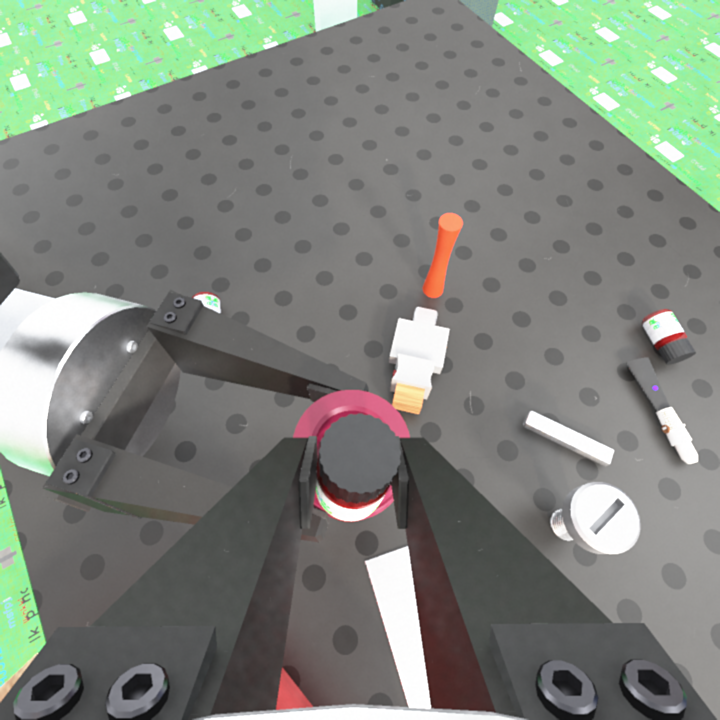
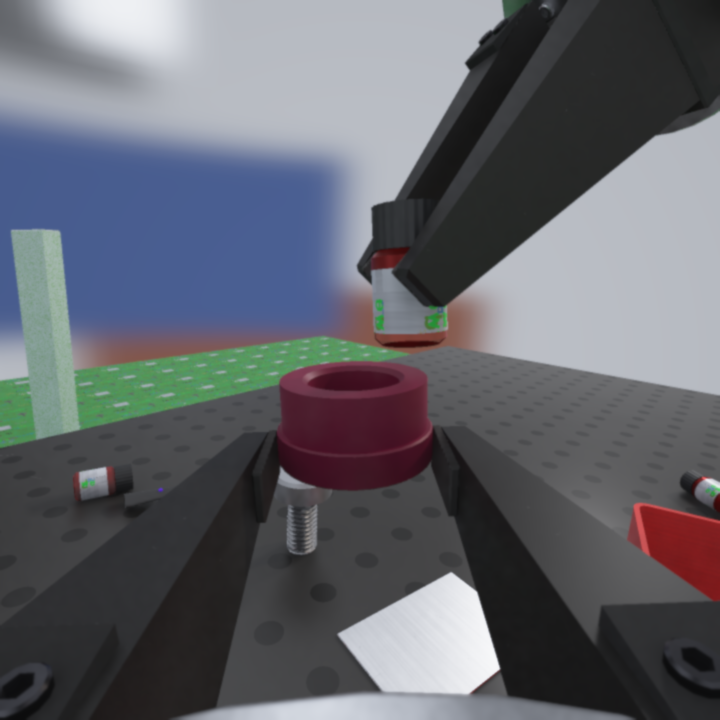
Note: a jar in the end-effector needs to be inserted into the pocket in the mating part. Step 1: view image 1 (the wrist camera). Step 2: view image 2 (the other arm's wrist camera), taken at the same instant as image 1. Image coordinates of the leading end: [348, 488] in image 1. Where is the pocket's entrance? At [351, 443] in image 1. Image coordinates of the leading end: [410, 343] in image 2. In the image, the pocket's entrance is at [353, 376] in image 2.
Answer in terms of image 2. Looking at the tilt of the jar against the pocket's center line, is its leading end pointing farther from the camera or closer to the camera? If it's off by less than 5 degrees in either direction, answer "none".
none

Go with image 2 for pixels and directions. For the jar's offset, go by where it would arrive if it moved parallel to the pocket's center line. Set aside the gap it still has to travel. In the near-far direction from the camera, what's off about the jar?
It's too far from the camera.

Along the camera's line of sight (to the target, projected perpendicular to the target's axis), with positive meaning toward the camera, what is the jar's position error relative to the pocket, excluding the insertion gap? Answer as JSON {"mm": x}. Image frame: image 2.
{"mm": -5.3}

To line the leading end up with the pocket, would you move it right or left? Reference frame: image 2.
Left

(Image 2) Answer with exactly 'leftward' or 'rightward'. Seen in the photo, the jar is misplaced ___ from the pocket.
rightward
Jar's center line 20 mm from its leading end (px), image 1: [353, 471]
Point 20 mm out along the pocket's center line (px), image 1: [353, 423]
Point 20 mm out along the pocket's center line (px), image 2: [351, 307]
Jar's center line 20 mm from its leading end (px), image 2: [408, 275]
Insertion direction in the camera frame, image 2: [0.02, 0.98, 0.21]
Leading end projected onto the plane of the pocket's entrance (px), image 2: [410, 371]
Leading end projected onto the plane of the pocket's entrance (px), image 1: [348, 493]

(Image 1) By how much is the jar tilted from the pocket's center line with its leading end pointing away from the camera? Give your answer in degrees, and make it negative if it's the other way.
0

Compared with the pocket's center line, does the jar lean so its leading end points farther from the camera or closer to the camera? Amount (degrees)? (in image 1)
0 degrees

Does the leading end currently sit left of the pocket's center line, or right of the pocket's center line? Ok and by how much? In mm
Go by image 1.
0.1 mm left
